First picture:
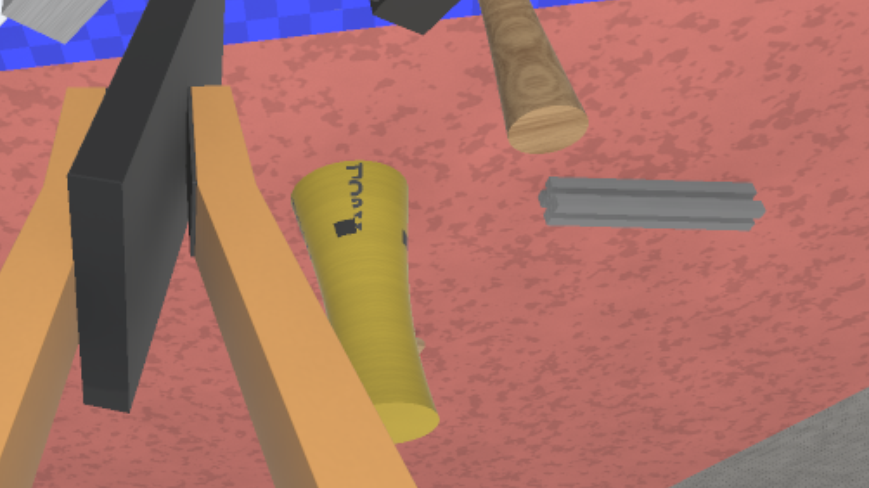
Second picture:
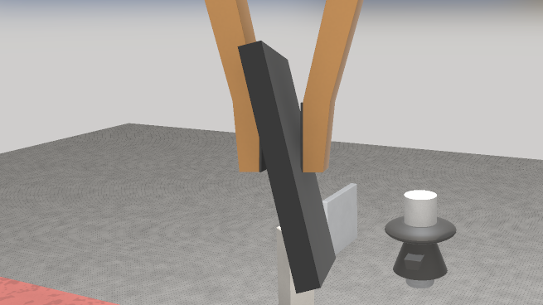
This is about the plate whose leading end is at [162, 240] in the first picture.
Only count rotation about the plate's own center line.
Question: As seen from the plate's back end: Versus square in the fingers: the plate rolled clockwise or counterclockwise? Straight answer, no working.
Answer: Clockwise
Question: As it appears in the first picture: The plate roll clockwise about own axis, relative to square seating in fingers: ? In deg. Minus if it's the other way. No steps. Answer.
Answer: +14
